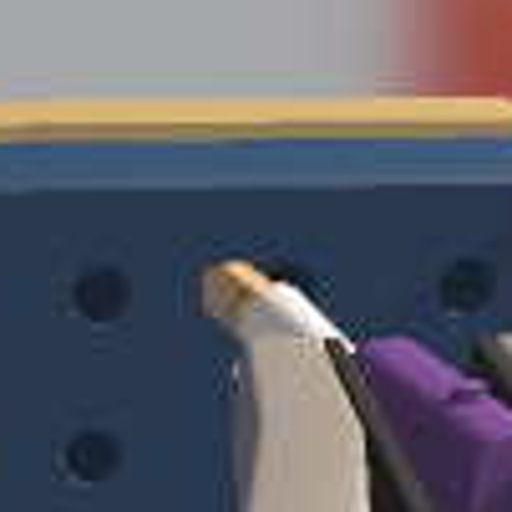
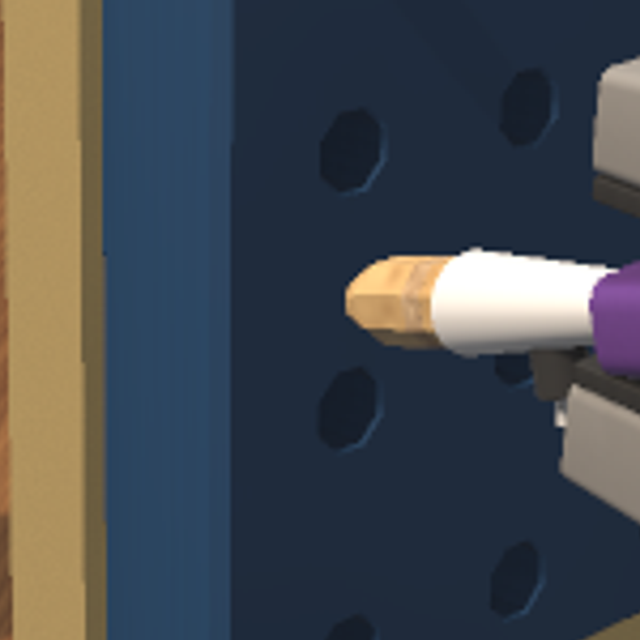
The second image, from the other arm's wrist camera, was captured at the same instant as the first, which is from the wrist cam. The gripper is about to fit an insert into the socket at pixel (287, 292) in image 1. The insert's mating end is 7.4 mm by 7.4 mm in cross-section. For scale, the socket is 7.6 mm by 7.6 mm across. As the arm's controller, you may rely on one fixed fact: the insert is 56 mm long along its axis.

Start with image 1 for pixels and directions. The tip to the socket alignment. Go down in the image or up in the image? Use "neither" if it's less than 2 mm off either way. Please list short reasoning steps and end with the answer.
Tip at (216, 279), socket at (287, 292)
Gap along the axis ≈ 6.1 mm
Pushed straight in, it lands at (203, 261)
Its miss has a component of 33.7 px up in the image
Scale that way ≈ 7.02 px/mm
Offset = 33.7 / 7.02 = 4.8 mm
Answer: down
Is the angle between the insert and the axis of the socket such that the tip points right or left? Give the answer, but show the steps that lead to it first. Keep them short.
Tip at (216, 279)
50 mm back along its center line: (464, 478)
If it were straight, that would be at (356, 481)
The difference has a component of 115.3 px right
At about 10.1 px/mm, that's 115.3 / 10.1 = 11.4 mm
Its tail end leans asin(11.4 / 50) = 13° that way, so its tip points left
Answer: left
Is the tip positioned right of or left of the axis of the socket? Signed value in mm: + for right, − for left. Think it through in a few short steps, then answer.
Tip at (216, 279), socket at (287, 292)
Gap along the axis ≈ 6.1 mm
Pushed straight in, it lands at (203, 261)
Its miss has a component of 86.3 px left
Scale that way ≈ 7.31 px/mm
Offset = 86.3 / 7.31 = 11.8 mm
Answer: -11.8
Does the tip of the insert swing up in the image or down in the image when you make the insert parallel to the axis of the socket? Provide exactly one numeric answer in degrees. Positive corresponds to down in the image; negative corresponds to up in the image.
+1
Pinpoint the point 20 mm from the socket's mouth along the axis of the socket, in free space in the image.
(339, 356)
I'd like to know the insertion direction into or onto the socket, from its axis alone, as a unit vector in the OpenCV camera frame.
[-0.10, -0.34, 0.94]
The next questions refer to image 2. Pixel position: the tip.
(360, 300)
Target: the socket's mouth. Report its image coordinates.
(353, 151)
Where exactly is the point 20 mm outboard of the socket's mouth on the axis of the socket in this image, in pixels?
(508, 197)
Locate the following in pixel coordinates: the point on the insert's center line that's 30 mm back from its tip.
(608, 306)
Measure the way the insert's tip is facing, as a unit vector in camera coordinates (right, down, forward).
[-0.72, 0.10, 0.69]
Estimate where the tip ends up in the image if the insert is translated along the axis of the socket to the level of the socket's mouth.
(316, 284)
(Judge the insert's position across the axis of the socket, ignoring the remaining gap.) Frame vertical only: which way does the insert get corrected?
Toward the top
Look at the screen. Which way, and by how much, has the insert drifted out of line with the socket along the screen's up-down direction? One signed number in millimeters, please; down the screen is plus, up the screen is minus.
+12.7 mm
